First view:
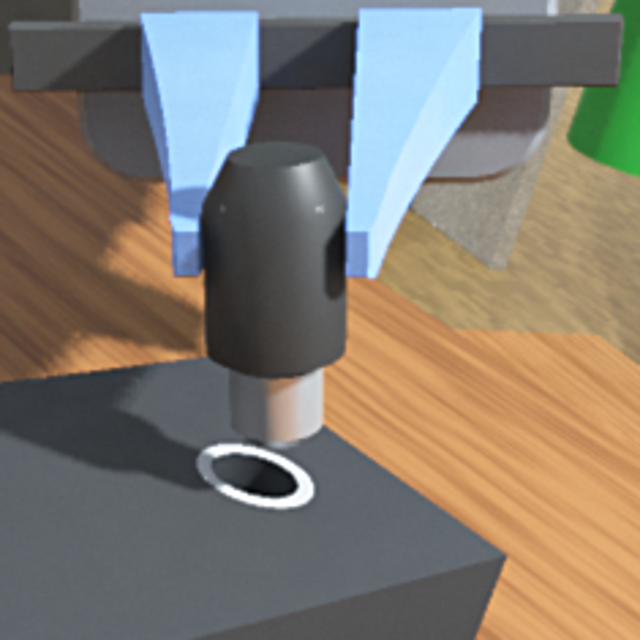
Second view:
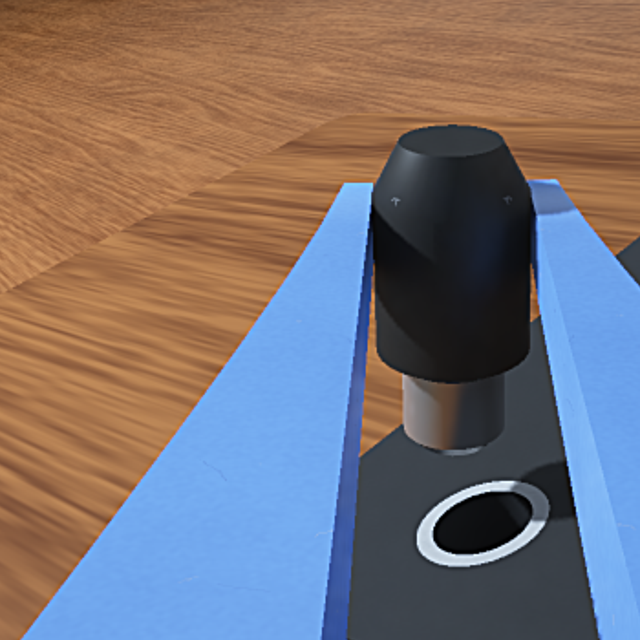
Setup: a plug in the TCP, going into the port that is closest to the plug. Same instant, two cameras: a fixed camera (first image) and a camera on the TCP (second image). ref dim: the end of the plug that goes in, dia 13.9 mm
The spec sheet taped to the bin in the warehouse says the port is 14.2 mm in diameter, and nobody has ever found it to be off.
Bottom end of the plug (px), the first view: [275, 434]
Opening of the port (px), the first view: [255, 475]
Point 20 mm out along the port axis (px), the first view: [289, 361]
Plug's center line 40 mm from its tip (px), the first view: [274, 174]
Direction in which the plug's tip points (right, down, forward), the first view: [0.04, 0.90, 0.43]
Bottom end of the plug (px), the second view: [454, 437]
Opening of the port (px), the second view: [482, 522]
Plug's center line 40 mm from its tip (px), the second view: [451, 161]
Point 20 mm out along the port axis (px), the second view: [441, 396]
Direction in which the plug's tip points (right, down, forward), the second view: [0.01, 0.94, 0.34]
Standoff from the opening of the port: 10 mm
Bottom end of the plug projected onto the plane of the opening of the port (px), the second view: [474, 500]
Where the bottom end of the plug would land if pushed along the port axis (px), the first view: [258, 493]

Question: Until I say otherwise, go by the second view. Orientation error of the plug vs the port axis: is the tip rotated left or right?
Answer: Left

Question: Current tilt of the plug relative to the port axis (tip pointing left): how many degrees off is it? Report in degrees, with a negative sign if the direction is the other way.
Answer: 15

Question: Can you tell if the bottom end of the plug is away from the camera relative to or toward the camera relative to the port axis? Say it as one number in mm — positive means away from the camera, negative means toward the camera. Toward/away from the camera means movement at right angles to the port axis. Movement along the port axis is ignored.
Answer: 6

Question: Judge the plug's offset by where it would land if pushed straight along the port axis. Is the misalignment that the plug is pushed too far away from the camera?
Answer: Yes

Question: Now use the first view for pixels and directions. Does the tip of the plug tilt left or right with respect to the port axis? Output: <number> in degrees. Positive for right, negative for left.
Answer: 15

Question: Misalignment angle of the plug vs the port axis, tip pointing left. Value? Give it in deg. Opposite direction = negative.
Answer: -15
